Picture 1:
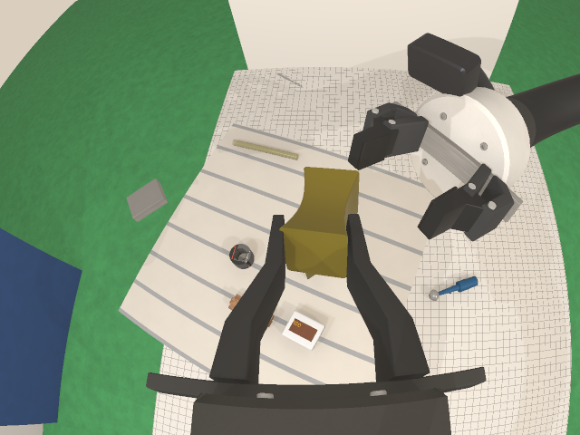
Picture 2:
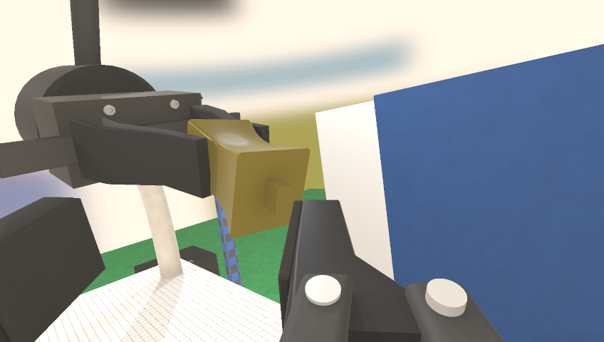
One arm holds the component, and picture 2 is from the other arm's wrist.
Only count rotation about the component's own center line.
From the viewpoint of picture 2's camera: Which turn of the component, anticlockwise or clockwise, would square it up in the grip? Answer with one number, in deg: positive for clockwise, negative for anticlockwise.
-5

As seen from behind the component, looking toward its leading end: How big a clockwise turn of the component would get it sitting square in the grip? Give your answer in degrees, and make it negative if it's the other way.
5

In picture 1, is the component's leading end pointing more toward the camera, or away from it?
Away

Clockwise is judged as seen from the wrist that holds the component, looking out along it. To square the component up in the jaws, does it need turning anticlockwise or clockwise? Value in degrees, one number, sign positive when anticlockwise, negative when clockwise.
-5
